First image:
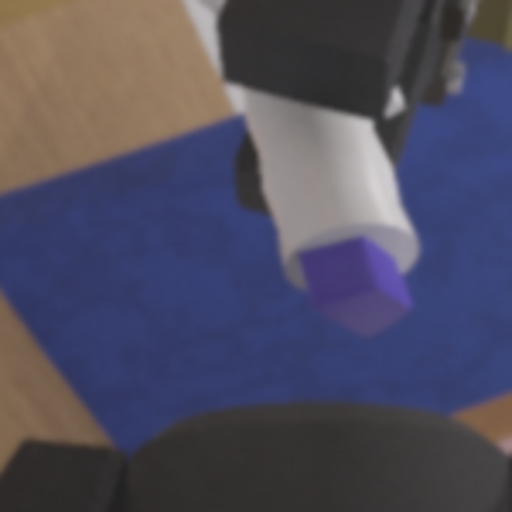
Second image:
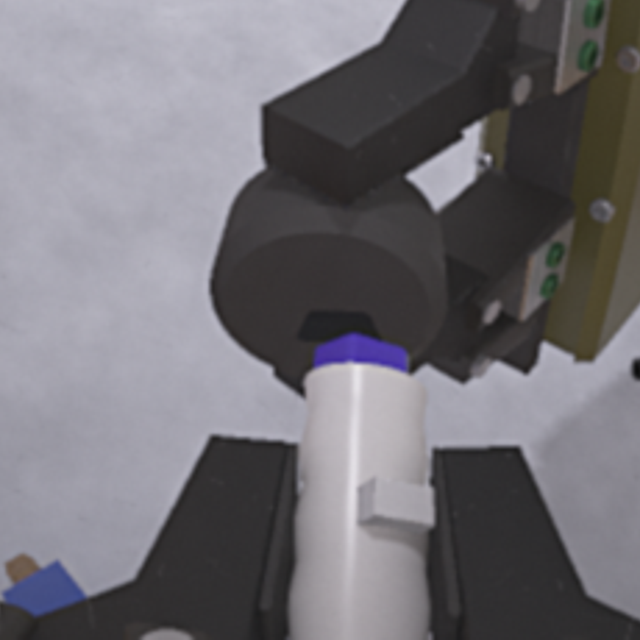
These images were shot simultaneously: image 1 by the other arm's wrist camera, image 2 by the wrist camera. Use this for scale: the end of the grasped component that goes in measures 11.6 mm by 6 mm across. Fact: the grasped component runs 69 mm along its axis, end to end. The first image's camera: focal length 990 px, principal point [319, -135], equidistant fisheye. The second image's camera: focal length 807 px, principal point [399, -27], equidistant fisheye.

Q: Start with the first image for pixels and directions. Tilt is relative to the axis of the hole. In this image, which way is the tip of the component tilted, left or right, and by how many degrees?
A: Right, 14 degrees
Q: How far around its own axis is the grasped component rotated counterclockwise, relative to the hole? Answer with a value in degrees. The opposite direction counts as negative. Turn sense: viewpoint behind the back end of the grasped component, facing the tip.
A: -28
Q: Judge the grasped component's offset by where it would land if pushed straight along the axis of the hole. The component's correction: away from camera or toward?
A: Away from the camera.
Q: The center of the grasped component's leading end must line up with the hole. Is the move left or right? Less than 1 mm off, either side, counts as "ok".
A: Left
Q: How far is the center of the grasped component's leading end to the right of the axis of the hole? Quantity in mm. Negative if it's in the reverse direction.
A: 7.0
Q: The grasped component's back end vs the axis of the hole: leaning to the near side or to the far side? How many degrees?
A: 0 degrees
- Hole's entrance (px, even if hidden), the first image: [289, 445]
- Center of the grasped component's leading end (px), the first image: [368, 312]
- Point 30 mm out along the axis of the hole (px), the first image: [294, 165]
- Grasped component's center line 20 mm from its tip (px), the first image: [314, 136]
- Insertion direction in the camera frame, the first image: [0.00, 0.64, -0.77]
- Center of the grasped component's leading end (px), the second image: [368, 351]
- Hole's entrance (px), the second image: [339, 327]
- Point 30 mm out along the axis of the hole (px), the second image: [325, 505]
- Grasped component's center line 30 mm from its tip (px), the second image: [360, 587]
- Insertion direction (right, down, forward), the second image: [-0.01, -0.32, 0.95]
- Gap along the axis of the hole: 11.4 mm
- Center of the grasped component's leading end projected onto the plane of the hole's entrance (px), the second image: [370, 291]
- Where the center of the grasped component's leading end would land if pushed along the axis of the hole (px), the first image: [372, 431]
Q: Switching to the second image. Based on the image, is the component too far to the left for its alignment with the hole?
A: No
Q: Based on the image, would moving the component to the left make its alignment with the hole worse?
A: No
